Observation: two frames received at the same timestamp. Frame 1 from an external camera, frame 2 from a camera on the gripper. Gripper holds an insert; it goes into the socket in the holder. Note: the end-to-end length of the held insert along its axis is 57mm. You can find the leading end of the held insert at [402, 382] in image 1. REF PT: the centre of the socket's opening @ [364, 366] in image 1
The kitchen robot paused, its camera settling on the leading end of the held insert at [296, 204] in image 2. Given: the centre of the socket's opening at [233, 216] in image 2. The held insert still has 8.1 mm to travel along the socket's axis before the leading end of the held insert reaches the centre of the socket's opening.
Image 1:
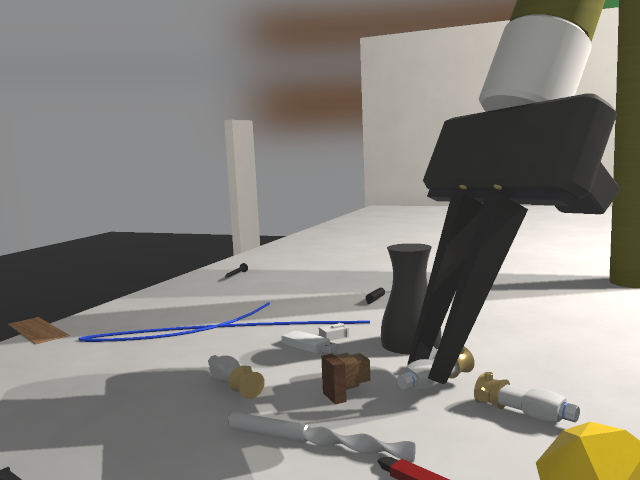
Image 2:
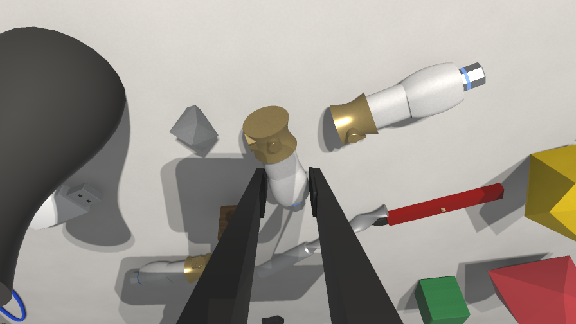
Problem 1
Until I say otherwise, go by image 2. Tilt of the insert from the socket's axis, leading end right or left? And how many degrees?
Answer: Right, 12.9°
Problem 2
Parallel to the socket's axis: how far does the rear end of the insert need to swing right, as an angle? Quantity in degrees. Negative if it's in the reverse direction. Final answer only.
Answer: 12.9
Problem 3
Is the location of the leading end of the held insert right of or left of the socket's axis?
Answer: Right
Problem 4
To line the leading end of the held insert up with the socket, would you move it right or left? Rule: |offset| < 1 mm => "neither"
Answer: Left
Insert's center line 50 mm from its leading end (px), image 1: [455, 361]
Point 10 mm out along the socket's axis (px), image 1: [378, 363]
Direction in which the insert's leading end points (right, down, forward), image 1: [-0.80, 0.13, -0.59]
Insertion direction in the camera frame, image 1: [-0.91, 0.11, -0.39]
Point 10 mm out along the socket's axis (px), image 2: [231, 205]
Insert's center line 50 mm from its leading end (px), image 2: [270, 134]
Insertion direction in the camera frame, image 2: [0.01, 0.68, 0.73]
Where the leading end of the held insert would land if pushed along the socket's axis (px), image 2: [296, 213]
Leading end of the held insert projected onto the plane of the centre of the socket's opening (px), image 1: [390, 385]
